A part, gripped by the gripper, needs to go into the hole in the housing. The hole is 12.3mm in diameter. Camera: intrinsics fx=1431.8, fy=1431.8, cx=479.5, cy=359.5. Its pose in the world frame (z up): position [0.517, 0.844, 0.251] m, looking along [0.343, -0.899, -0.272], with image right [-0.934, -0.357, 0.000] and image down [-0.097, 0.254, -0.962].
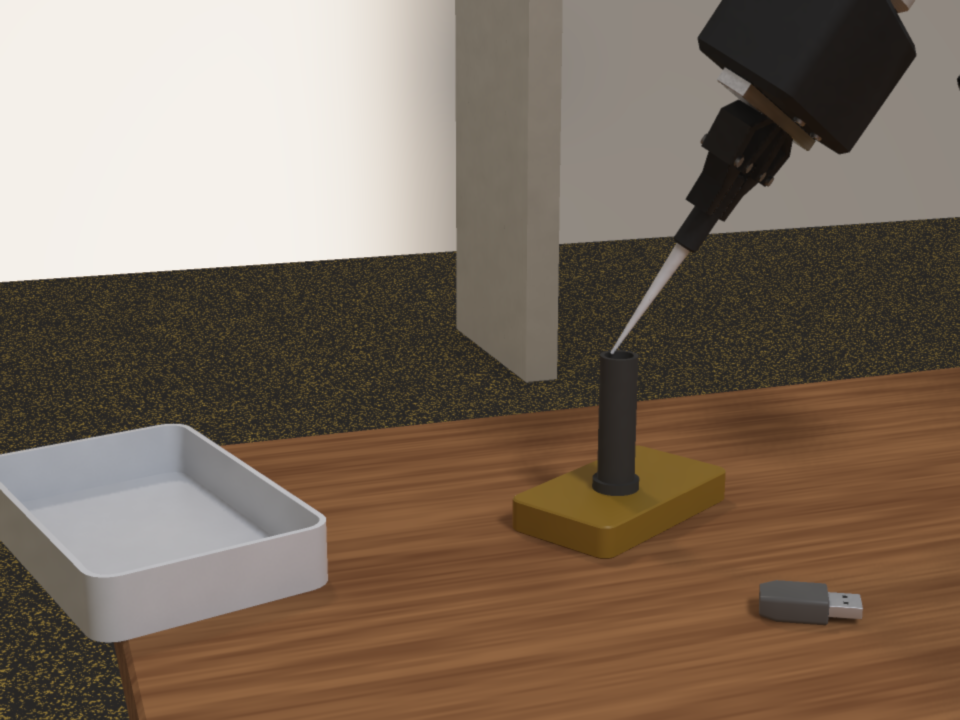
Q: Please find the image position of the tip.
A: (611, 353)
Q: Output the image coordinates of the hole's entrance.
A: (619, 355)
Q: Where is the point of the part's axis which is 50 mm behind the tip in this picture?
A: (679, 252)
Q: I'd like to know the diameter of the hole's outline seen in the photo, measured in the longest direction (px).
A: 30 px
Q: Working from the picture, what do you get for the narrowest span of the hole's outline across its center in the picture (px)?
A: 8 px
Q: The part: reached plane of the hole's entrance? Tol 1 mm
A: yes
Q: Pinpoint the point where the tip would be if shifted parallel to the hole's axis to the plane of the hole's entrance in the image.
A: (611, 354)
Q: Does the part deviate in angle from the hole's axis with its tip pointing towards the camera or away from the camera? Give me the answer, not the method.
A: towards
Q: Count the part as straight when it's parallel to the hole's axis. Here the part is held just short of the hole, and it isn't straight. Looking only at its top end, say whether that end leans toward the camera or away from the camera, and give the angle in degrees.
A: Away from the camera, 4.9°
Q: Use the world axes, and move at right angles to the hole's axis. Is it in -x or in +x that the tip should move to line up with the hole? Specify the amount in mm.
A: -x, 3 mm
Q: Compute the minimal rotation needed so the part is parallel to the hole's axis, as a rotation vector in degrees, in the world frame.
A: [-13, 30, 0]
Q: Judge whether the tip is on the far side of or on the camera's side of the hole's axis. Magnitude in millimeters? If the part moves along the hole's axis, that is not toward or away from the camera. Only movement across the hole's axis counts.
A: far side, 1 mm
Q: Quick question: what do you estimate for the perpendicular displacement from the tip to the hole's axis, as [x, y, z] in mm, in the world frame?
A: [-3.3, 0.1, 0.0]
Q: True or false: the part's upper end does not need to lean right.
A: true
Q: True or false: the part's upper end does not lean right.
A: false
